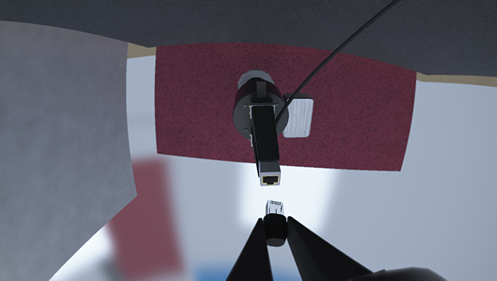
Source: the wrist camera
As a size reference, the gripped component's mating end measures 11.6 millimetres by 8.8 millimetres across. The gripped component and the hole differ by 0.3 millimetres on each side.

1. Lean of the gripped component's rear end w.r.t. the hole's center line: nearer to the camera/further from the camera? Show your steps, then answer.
Leading end at (274, 203)
30 mm back along its center line: (275, 237)
If it were straight, that would be at (279, 239)
The difference has a component of 2.4 px nearer to the camera
At about 0.74 px/mm, that's 2.4 / 0.74 = 3.2 mm
Its rear end leans asin(3.2 / 30) = 6° that way, so its leading end points further from the camera
So: Nearer
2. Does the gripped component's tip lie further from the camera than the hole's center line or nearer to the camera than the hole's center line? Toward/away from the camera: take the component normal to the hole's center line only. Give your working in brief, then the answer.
Leading end at (274, 203), hole at (270, 179)
Gap along the axis ≈ 21.0 mm
Pushed straight in, it lands at (271, 183)
Its miss has a component of 4.6 px further from the camera
Scale that way ≈ 0.88 px/mm
Offset = 4.6 / 0.88 = 5.2 mm
So: Further
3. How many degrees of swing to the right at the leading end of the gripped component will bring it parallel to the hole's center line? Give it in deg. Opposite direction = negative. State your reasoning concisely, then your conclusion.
Leading end at (274, 203)
30 mm back along its center line: (275, 237)
If it were straight, that would be at (279, 239)
The difference has a component of 3.5 px to the left
At about 1.6 px/mm, that's 3.5 / 1.6 = 2.2 mm
Its rear end leans asin(2.2 / 30) = 4° that way, so its leading end points to the right
So: -4
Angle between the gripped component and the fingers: 28°
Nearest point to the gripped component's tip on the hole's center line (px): (273, 199)
